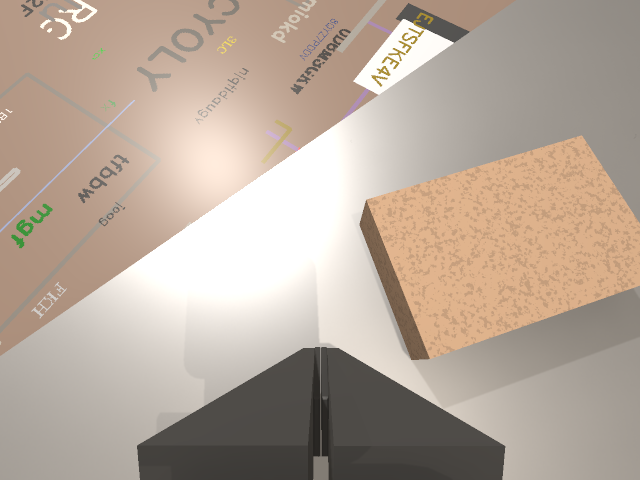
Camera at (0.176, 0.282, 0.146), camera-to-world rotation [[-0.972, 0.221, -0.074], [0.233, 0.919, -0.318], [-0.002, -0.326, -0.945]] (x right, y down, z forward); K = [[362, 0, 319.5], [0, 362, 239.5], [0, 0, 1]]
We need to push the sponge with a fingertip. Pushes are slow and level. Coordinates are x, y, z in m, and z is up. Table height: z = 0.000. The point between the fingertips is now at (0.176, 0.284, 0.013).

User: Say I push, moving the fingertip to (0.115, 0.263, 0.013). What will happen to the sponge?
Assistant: It slides along with almost no turn.

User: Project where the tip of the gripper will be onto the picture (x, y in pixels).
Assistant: (466, 271)

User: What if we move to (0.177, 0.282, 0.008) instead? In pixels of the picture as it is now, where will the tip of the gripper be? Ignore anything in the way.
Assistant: (317, 365)

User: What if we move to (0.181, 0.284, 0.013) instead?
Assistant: (306, 374)

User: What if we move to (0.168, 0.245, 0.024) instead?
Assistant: (318, 251)

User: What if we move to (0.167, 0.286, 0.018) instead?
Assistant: (348, 368)
